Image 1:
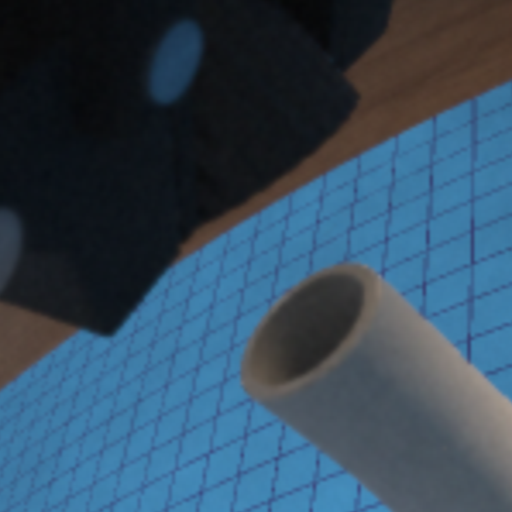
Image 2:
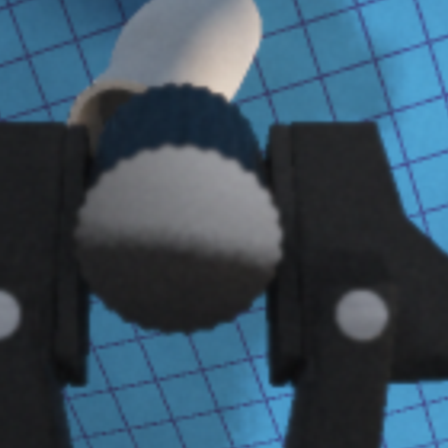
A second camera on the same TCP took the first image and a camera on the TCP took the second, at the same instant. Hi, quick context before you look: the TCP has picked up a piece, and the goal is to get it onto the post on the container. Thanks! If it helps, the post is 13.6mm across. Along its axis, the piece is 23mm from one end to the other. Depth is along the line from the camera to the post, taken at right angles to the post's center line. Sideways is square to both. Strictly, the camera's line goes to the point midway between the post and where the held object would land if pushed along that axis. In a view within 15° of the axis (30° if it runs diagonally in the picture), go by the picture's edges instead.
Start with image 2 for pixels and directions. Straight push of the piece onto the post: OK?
Not yet. Swing the piece's rear end 10° left, pivoting on its leading end. Shift the piece 9 mm left. Then slide it straight on.
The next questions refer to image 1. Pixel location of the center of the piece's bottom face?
[252, 159]
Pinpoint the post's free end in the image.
[305, 327]
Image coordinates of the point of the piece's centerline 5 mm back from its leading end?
[206, 111]
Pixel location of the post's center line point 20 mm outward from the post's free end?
[91, 169]
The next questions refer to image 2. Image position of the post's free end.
[119, 132]
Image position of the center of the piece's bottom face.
[178, 162]
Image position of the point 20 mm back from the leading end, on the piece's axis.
[178, 231]
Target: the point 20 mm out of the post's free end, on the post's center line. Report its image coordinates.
[75, 185]
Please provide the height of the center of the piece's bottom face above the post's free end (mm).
10 mm
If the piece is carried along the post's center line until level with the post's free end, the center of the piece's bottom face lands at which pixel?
[192, 136]
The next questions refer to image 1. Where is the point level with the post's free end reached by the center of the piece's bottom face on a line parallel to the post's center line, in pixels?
[347, 241]
